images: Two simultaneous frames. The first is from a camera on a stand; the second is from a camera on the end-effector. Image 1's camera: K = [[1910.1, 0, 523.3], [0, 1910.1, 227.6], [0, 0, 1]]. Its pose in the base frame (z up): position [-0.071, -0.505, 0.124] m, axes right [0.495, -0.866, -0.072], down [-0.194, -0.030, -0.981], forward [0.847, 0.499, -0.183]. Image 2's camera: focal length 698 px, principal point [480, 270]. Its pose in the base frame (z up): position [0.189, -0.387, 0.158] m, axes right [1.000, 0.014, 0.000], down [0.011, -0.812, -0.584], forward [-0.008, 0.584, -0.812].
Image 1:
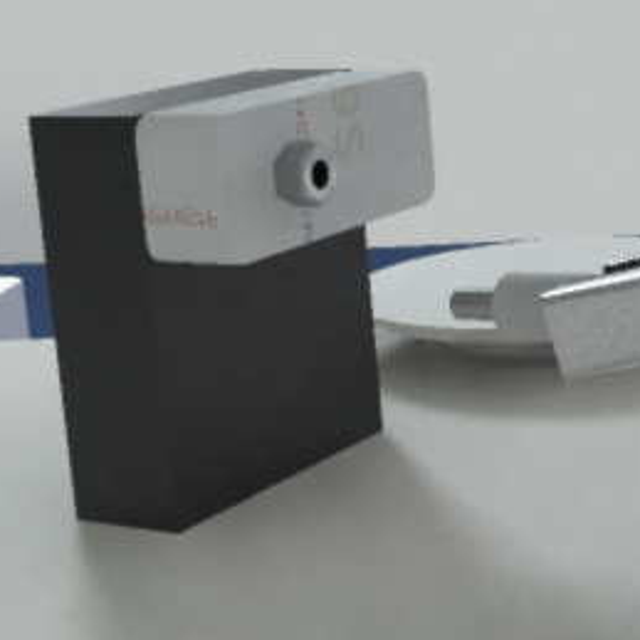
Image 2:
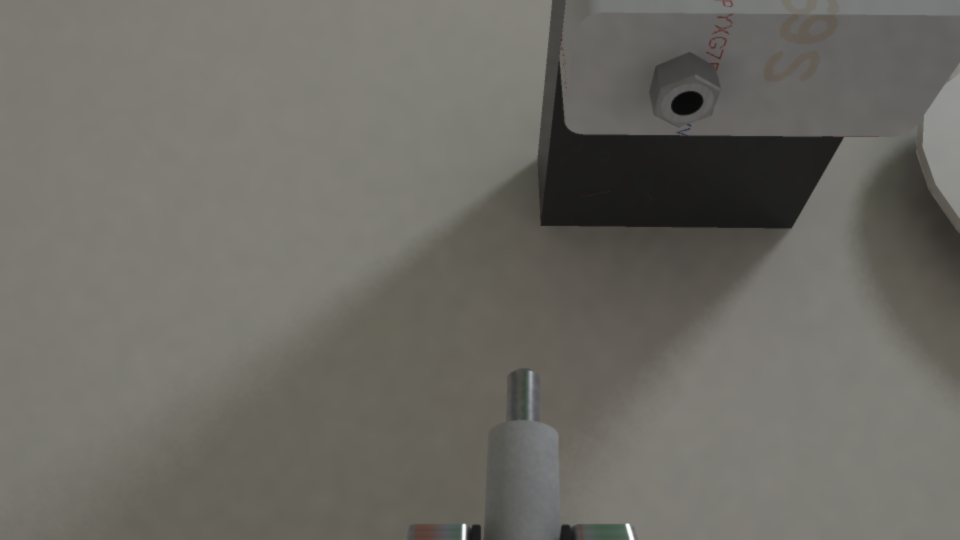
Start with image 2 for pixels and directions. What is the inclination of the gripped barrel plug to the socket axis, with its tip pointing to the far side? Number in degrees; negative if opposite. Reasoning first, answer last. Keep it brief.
If it were straight, the gripped barrel plug would be seen about 63° from end-on
It's seen about 61° from end-on
Its back end leans 63 - 61 = 2° to the near side, so its tip points to the far side
=> 2
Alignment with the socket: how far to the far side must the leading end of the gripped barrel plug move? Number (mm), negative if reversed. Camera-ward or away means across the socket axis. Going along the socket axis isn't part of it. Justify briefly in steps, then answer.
Image 2: tip at [523, 373], socket at [687, 103]
Image 1: tip at [455, 303], socket at [319, 174]
Let g be the gap along the axis, d the offset away from image 2's camera, and s the offset to the right in image 2
s ≈ -33.9 mm
In image 2 it looks 35.3 mm out along the axis: 0.68 g + 0.72 d + 0.13 s = 35.3
In image 1 it looks 21.4 mm across the axis (down is positive): 0.92 d - 0.4 s = 21.4
Solving: g = 49.4 mm, d = 8.5 mm
=> -8.5
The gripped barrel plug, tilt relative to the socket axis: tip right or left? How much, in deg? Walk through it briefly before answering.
Tip at [523, 373]
20 mm back along its center line: [522, 492]
If it were straight, that would be at [526, 493]
The difference has a component of 3.2 px left
At about 6.61 px/mm, that's 3.2 / 6.61 = 0.5 mm
Its back end leans asin(0.5 / 20) = 1° that way, so its tip points right
=> Right, 1 degree
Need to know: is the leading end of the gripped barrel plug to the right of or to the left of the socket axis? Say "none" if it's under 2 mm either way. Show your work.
Tip at [523, 373], socket at [687, 103]
Gap along the axis ≈ 48.9 mm
Pushed straight in, it lands at [518, 162]
Its miss has a component of 174.2 px left
Scale that way ≈ 5.15 px/mm
Offset = 174.2 / 5.15 = 33.8 mm
=> Left
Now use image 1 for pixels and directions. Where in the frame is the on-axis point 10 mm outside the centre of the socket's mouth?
[362, 175]
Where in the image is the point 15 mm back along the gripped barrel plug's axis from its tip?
[530, 305]
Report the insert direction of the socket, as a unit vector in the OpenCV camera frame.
[-0.87, -0.03, 0.50]
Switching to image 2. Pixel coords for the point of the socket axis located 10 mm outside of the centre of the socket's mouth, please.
[695, 140]
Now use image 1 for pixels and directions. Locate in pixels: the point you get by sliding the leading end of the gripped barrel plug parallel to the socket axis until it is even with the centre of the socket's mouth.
[228, 290]
